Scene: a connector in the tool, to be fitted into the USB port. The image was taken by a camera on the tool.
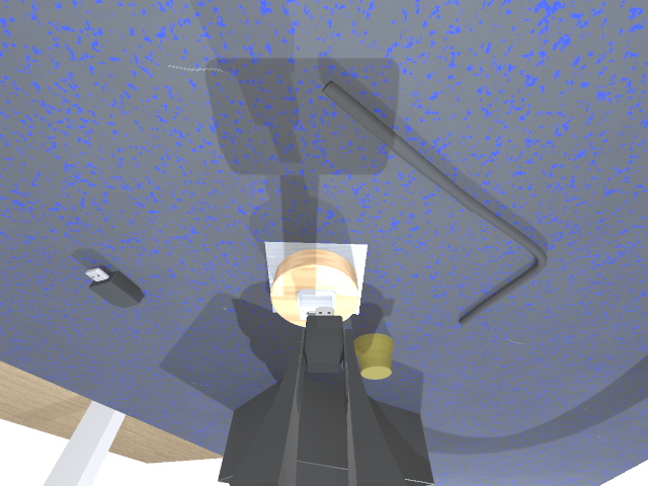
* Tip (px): (324, 309)
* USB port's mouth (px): (316, 313)
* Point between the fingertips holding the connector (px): (324, 336)
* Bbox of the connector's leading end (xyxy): [315, 307, 334, 310]
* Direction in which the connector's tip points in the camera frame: [0.00, -0.57, 0.83]
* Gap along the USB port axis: 2.3 mm
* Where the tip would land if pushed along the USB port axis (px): (325, 305)
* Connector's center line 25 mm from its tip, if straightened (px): (323, 359)
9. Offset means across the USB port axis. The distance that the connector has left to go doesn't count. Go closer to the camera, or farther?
Farther.
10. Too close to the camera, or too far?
Too close.
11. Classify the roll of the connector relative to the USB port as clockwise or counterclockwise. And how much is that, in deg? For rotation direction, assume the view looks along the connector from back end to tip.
Counterclockwise, 2 degrees
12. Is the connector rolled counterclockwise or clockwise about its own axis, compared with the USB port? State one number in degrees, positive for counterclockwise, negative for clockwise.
2
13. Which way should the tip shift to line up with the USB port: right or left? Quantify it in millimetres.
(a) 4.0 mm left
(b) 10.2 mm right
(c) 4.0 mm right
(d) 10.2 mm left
a
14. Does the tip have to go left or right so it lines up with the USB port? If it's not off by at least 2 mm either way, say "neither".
Left
